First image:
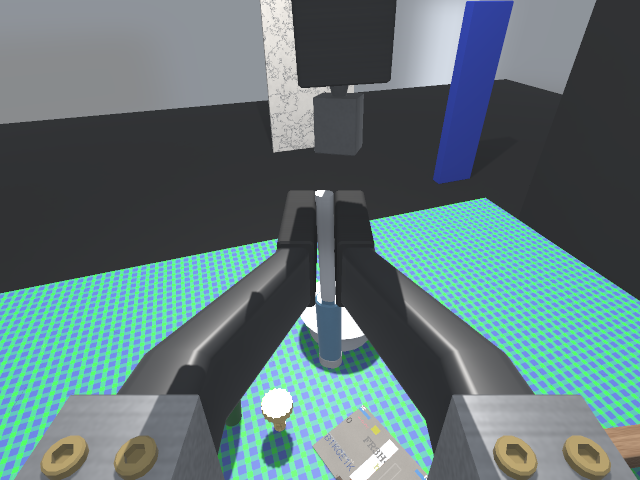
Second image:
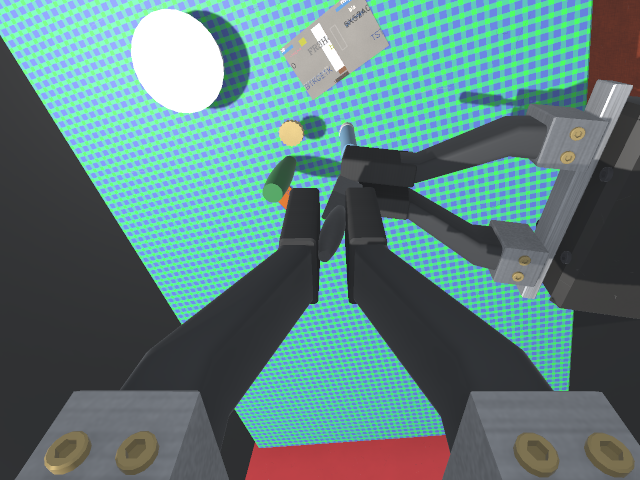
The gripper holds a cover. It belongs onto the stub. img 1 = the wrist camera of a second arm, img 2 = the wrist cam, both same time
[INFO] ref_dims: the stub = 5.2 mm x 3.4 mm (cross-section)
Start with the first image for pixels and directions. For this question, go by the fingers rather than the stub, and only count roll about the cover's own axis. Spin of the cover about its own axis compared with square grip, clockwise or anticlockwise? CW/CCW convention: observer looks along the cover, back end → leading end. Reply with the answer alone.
clockwise
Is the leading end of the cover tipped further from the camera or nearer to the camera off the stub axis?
nearer
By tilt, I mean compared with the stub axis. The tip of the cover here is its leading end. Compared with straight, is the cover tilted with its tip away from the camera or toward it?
It's tilted with its tip toward the camera.
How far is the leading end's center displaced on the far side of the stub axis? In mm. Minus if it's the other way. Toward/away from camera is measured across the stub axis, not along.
4.5
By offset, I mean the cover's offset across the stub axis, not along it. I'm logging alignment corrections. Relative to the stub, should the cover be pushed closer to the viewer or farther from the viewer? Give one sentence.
It should be pushed closer to the viewer.
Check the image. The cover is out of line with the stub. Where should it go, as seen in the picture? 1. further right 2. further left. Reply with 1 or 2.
2
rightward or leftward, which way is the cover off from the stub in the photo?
rightward
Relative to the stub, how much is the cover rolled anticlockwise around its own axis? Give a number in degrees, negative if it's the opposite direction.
-4
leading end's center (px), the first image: (338, 149)
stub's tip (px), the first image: (324, 193)
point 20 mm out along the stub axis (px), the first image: (321, 123)
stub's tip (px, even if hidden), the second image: (354, 191)
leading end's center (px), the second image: (345, 192)
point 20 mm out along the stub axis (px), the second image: (358, 216)
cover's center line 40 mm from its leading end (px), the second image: (325, 253)
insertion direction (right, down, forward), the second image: [0.01, -0.53, 0.85]
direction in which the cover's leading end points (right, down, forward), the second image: [0.18, -0.50, 0.84]
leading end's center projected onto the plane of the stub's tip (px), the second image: (344, 180)
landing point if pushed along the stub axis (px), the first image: (339, 184)
